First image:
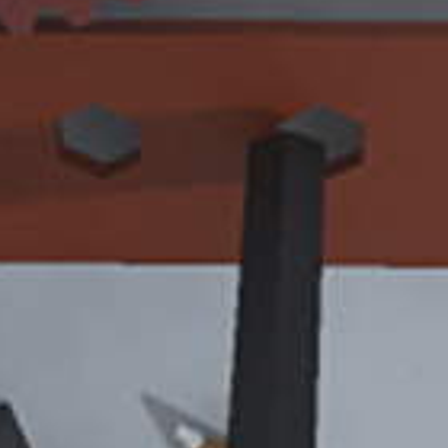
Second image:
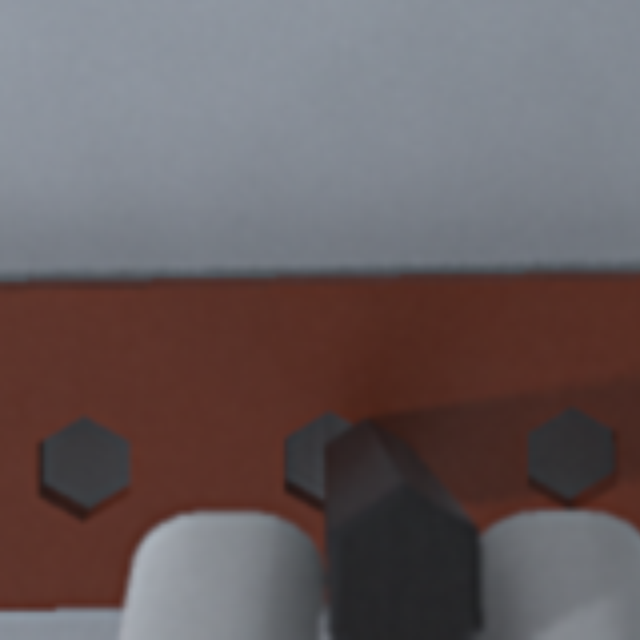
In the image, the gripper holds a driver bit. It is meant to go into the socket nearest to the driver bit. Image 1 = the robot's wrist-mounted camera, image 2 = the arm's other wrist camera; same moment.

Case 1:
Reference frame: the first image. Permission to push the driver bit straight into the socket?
Not yet. Swing the driver bit's rear end 18.6 degrees toward the viewer, pivoting on its leading end. Shift the driver bit 3.6 mm to the right. Then guide it straight in.
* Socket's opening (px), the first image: [321, 144]
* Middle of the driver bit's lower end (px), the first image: [287, 151]
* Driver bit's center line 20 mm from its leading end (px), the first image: [279, 316]
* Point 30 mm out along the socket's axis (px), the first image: [323, 336]
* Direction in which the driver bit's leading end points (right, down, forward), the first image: [0.05, -0.80, 0.60]
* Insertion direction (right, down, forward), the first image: [0.03, -0.57, 0.82]
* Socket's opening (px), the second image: [329, 464]
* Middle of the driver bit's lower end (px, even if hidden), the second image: [365, 469]
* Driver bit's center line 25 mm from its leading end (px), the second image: [373, 490]
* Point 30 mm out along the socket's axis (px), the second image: [320, 617]
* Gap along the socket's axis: 1.5 mm
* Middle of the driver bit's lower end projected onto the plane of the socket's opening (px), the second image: [366, 463]
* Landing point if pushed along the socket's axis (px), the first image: [287, 143]
